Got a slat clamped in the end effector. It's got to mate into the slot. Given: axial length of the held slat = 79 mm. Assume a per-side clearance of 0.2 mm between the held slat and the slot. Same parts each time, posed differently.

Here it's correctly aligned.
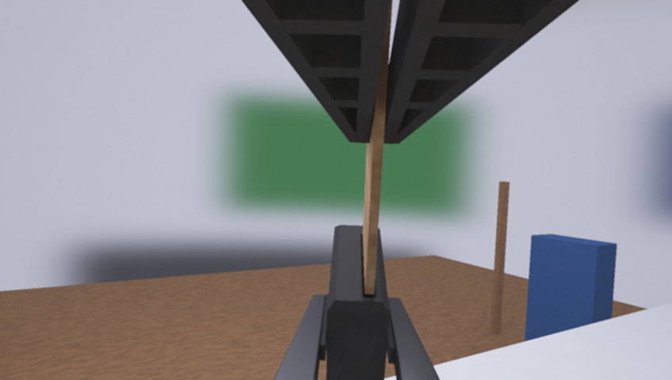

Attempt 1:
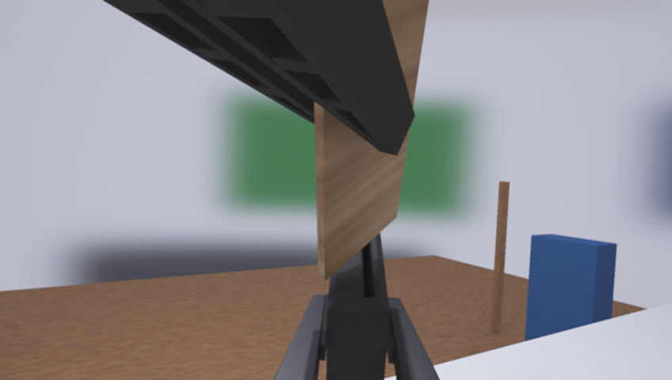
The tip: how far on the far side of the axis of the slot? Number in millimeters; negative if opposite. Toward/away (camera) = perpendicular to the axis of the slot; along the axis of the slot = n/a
1.6
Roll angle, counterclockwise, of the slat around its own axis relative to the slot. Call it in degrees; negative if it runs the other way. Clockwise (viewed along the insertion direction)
-39.2
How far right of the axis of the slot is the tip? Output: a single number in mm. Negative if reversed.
-2.7
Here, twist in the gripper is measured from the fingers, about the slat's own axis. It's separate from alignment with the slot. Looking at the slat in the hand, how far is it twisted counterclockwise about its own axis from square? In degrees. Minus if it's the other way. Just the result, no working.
-1.5
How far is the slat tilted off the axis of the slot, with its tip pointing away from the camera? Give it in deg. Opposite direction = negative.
18.7
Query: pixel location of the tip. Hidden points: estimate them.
(360, 245)

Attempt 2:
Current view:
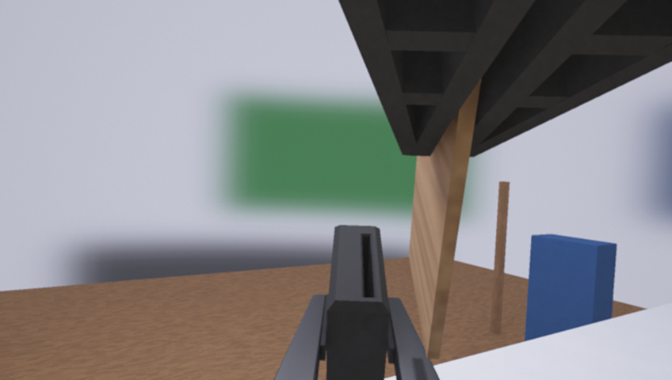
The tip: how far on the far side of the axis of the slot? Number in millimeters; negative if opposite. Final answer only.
-29.2
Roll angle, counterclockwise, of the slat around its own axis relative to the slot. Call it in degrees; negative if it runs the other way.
0.0
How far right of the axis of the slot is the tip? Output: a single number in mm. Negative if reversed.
16.0
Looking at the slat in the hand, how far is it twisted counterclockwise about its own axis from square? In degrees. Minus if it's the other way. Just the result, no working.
0.1
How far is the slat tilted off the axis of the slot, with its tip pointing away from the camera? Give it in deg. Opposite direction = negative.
6.1
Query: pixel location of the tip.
(421, 299)

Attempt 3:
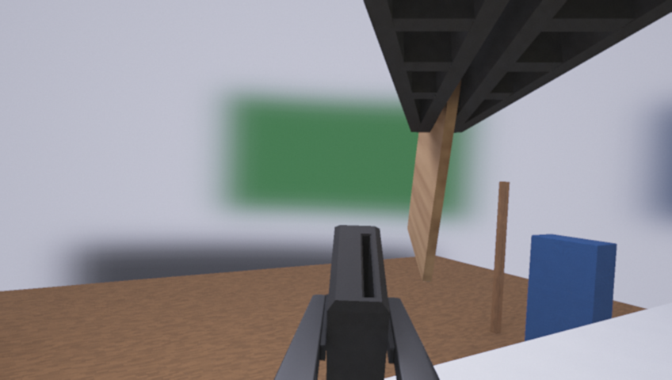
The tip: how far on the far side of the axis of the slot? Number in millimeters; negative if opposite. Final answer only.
3.3
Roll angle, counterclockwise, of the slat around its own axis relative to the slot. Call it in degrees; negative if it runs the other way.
0.0
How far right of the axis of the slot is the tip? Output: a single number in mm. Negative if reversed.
15.8
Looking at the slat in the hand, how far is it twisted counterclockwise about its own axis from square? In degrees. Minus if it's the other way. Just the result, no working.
0.2
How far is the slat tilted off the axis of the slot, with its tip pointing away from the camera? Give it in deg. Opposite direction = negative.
-4.1
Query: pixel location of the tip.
(417, 252)

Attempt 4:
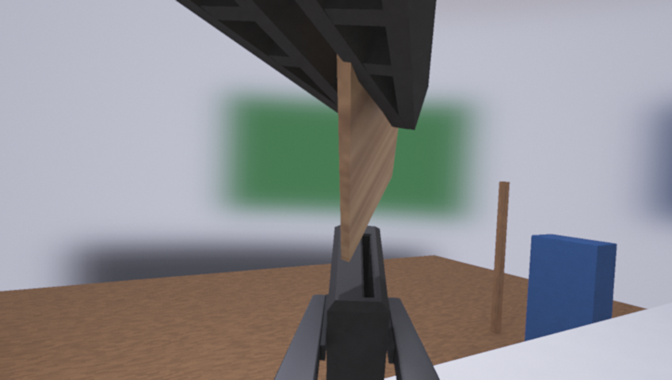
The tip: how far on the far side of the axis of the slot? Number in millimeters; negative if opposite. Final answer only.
3.8
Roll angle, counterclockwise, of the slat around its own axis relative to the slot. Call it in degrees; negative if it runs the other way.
-22.5
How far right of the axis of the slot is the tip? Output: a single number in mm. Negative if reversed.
-0.5
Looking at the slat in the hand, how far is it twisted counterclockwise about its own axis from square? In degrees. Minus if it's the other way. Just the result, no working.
2.4
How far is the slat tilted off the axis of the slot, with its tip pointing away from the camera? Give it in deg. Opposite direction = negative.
28.7
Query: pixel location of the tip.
(368, 214)

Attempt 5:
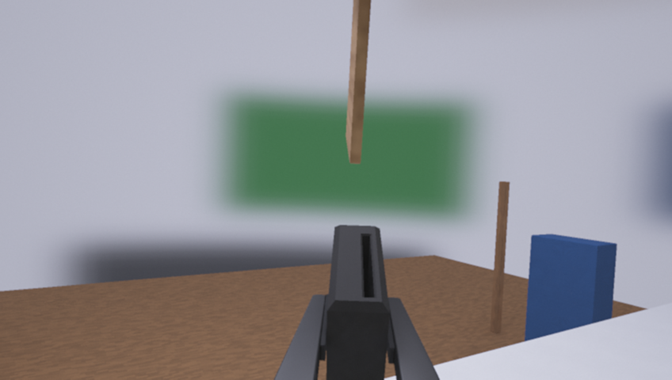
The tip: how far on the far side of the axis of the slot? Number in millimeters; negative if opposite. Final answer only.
-4.9
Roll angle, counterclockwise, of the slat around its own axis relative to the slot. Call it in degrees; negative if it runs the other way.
2.2
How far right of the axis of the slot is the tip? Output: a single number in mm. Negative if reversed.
-6.1
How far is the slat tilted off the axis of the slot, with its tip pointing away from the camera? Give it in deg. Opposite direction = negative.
-5.8
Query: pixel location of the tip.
(352, 148)

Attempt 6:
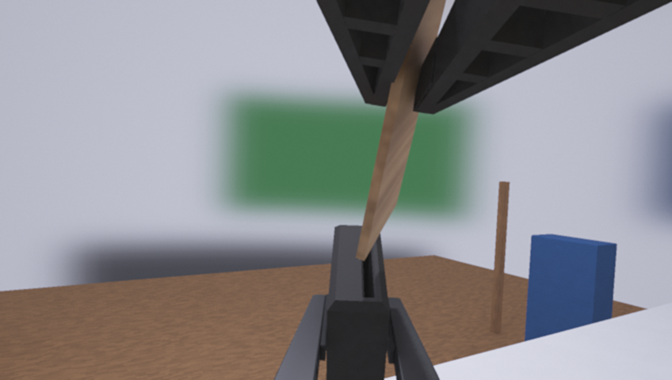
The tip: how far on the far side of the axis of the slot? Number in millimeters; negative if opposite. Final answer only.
1.6
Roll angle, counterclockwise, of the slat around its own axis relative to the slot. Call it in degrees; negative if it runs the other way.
-18.8
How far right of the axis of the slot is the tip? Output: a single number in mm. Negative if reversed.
2.7
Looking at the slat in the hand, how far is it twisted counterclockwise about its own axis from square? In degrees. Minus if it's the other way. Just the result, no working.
-17.1
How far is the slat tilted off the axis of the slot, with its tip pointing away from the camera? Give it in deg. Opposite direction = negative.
5.2
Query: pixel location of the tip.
(378, 228)

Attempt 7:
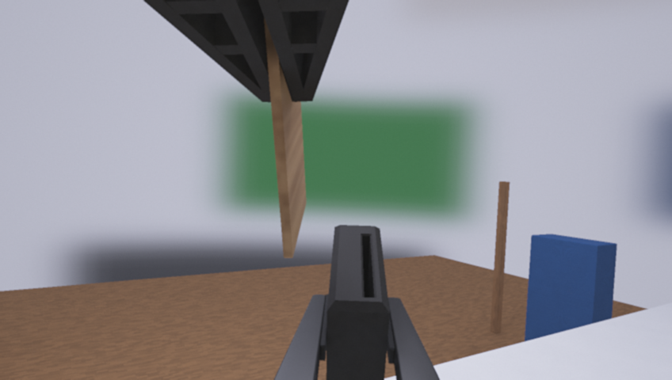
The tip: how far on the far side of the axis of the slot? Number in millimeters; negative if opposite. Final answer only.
0.7
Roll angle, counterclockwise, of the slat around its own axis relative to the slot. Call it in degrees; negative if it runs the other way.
0.0
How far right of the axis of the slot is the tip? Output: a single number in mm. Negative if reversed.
-23.0
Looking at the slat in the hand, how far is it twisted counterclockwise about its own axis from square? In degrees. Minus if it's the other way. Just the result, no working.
0.0
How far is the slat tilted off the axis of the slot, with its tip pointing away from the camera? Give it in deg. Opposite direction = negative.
0.0
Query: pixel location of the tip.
(296, 227)
